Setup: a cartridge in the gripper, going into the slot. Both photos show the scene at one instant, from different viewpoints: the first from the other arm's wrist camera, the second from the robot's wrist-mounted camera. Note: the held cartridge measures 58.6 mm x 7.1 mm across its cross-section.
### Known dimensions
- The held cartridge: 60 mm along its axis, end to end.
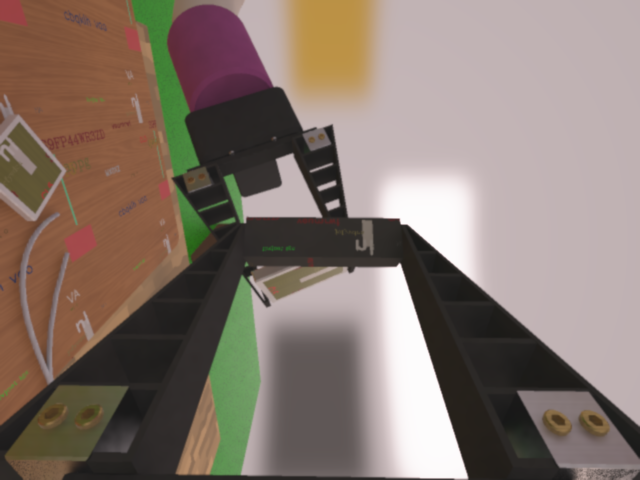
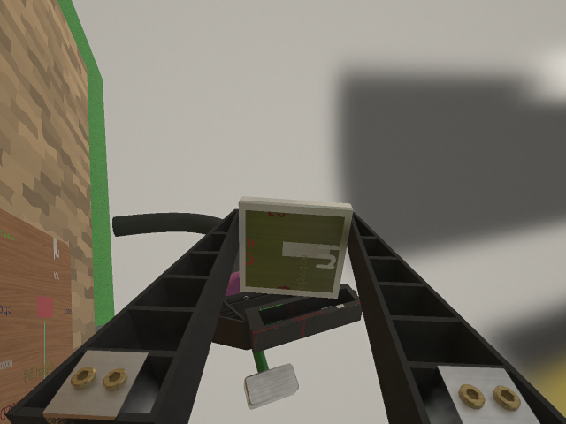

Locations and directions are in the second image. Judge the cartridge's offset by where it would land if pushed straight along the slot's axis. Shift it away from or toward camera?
Away
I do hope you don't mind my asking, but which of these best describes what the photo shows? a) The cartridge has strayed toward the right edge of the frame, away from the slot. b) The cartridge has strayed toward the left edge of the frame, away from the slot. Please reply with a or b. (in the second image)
b
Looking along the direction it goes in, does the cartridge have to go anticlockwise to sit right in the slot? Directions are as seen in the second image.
Yes
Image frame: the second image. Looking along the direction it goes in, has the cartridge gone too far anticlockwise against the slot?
No
